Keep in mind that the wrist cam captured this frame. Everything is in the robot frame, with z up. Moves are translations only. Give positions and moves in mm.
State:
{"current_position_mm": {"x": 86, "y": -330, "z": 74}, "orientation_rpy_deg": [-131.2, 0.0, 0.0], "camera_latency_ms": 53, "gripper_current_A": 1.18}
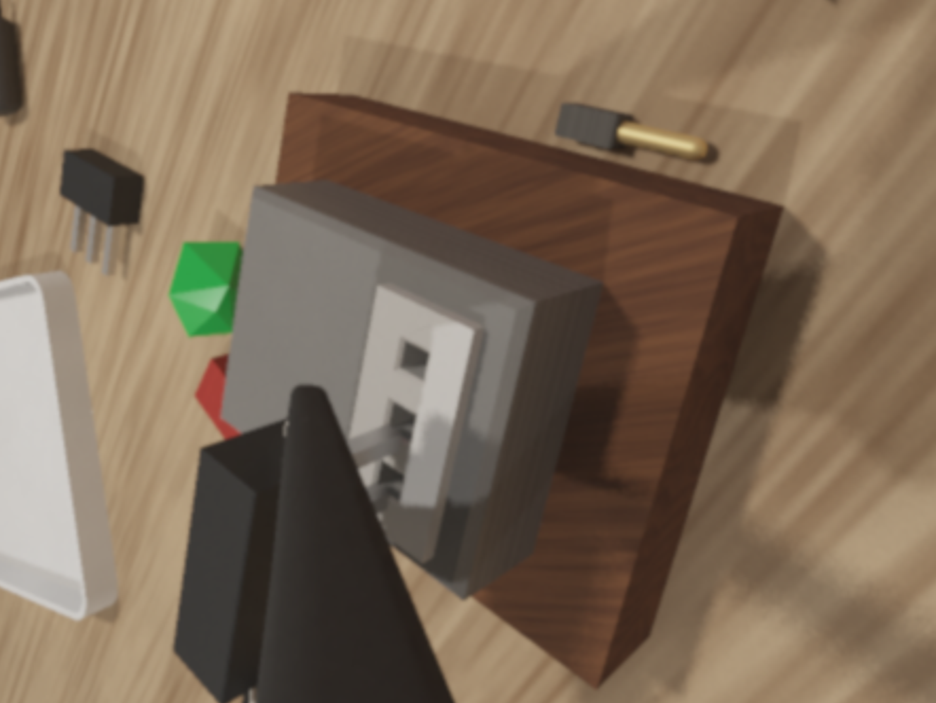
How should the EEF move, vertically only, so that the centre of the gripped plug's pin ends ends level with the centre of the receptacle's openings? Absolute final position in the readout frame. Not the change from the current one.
{"x": 86, "y": -330, "z": 74}

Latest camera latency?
53 ms
